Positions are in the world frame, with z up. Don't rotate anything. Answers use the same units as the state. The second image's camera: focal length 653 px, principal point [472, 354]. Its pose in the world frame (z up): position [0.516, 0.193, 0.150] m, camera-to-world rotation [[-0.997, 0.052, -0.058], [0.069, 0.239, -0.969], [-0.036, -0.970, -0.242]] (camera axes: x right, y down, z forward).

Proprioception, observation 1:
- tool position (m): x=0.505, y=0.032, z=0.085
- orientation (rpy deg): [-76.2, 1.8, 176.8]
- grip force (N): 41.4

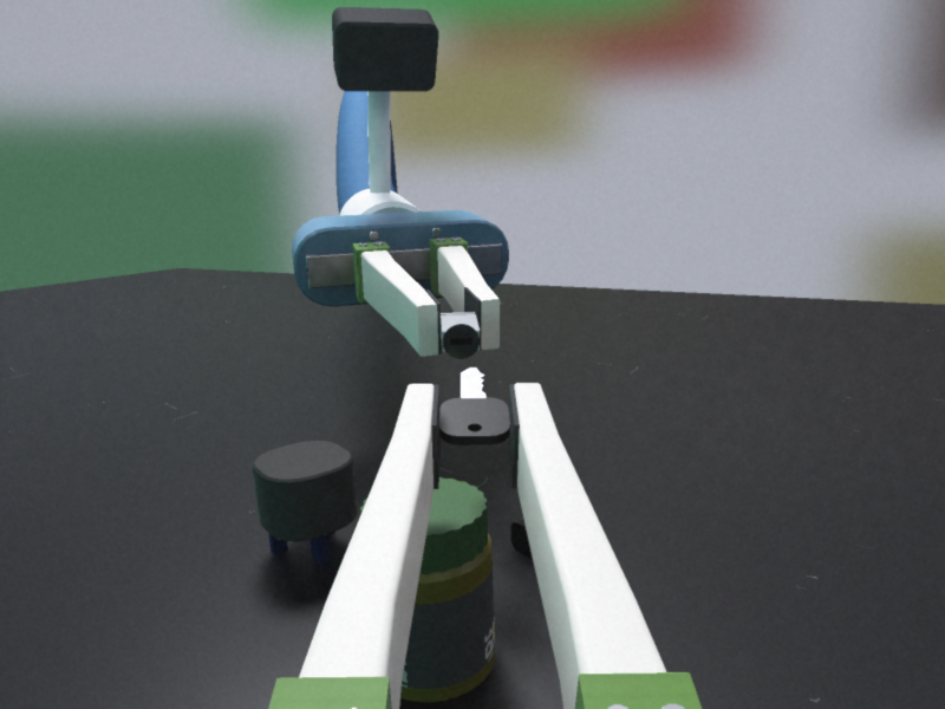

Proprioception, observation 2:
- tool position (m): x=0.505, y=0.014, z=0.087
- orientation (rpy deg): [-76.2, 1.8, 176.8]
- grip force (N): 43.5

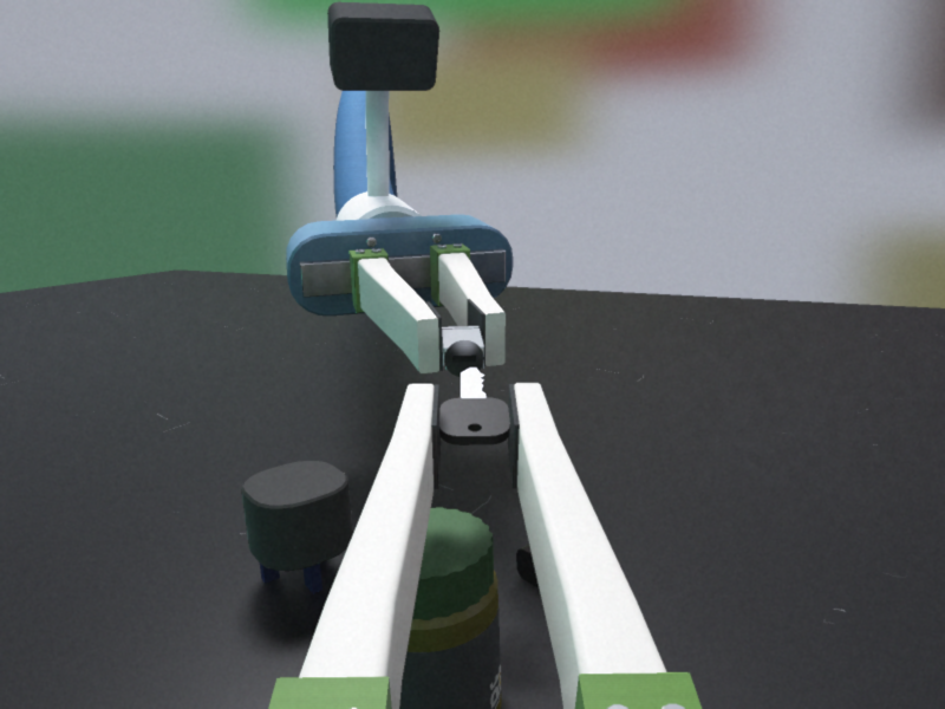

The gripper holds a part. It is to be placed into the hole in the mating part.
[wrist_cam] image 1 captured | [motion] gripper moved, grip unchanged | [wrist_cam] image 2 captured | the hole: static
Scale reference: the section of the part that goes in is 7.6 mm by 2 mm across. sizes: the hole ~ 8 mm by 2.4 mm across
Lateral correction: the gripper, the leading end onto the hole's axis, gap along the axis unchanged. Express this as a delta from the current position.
x=0.002, y=0.000, z=0.000
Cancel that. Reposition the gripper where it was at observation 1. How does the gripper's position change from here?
x=0.000, y=0.018, z=-0.002
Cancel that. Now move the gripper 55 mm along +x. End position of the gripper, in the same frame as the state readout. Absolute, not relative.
x=0.560, y=0.014, z=0.087
